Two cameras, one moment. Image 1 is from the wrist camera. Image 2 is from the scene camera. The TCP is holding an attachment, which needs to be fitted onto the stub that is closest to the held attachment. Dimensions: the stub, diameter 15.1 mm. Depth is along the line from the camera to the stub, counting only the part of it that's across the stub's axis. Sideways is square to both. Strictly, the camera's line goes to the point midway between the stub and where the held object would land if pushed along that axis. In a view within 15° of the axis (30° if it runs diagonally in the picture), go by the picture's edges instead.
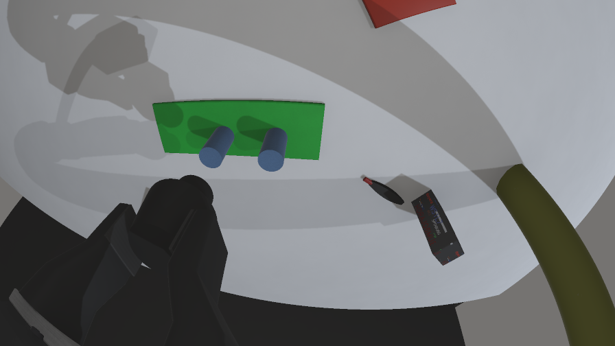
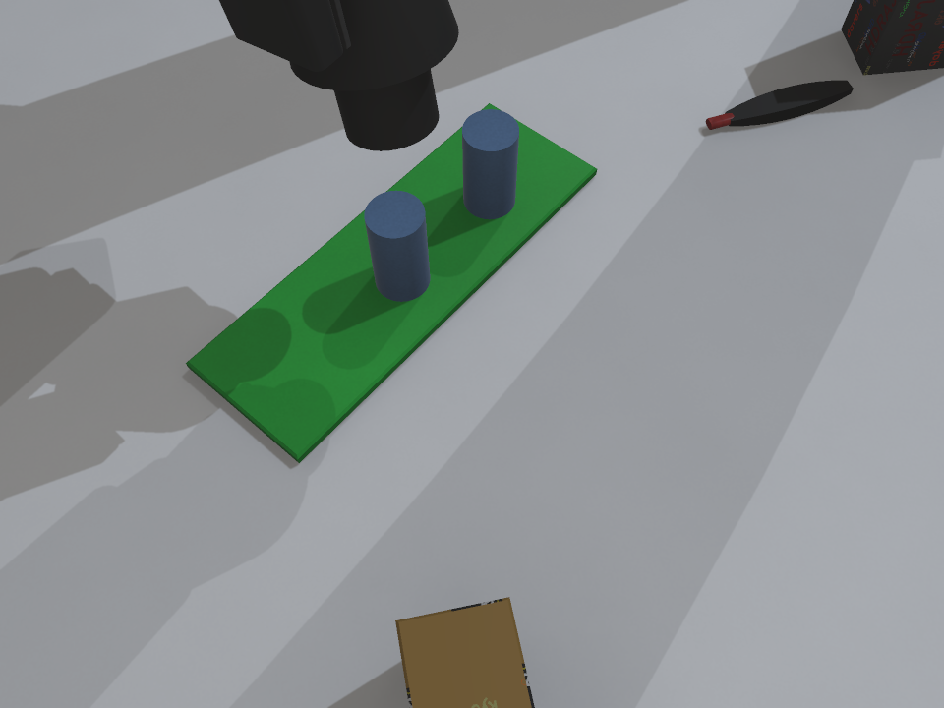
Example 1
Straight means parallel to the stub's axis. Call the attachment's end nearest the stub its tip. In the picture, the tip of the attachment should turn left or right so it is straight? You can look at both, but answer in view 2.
left
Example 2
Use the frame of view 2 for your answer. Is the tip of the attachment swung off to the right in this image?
Yes.
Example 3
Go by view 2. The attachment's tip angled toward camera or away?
toward
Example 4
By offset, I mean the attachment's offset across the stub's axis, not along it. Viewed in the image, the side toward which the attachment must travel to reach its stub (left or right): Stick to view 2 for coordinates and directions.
Left
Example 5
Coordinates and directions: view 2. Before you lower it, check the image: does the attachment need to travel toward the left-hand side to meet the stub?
Yes
